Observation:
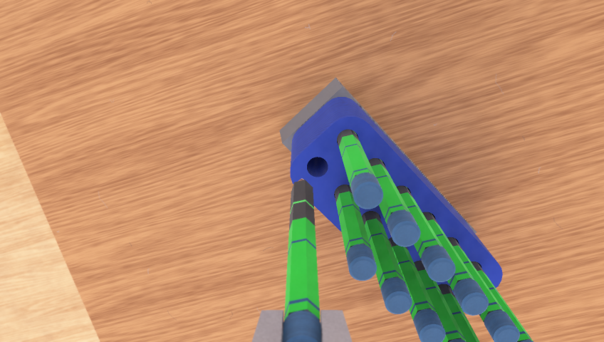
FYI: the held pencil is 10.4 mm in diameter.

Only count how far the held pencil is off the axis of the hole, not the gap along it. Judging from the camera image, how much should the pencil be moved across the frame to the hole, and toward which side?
8.1 mm toward the right

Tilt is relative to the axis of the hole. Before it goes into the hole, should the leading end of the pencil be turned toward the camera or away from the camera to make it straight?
away

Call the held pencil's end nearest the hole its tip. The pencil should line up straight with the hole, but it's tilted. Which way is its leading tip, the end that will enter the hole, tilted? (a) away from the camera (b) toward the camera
b

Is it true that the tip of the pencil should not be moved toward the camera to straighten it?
Yes

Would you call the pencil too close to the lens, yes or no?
No

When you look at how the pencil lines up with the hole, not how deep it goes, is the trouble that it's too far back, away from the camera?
Yes

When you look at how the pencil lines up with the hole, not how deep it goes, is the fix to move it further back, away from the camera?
No
